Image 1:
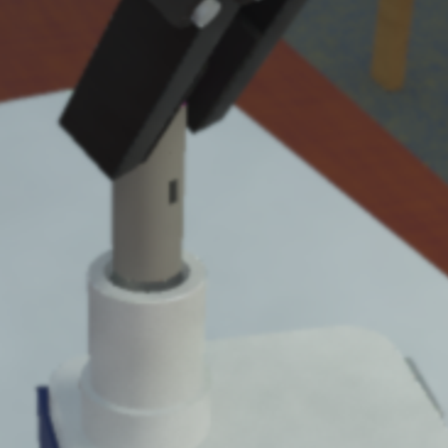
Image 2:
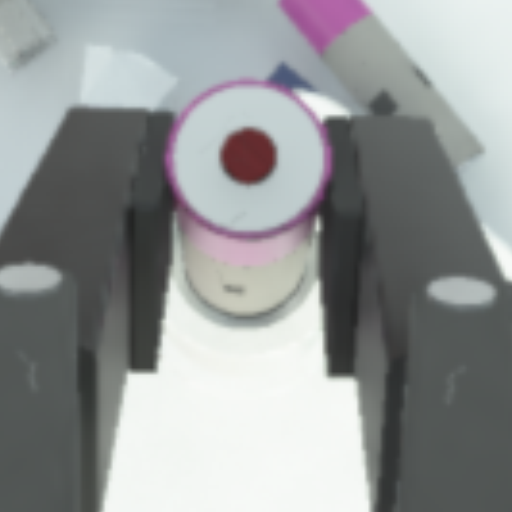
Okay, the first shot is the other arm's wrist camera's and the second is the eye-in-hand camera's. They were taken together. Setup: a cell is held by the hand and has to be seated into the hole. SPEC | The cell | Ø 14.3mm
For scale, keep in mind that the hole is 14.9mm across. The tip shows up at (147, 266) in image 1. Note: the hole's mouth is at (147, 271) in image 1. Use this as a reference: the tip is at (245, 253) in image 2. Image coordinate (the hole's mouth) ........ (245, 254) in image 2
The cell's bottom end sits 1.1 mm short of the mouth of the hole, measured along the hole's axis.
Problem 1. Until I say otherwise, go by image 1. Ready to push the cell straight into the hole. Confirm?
Yes. It's lined up and straight, so push it straight in.
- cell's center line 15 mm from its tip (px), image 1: (147, 198)
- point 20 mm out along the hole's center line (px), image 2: (245, 223)
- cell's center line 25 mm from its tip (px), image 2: (246, 212)
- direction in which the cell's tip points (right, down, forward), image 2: [0.01, 0.25, 0.97]
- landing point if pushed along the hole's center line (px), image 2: (245, 254)
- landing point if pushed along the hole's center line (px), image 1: (147, 271)
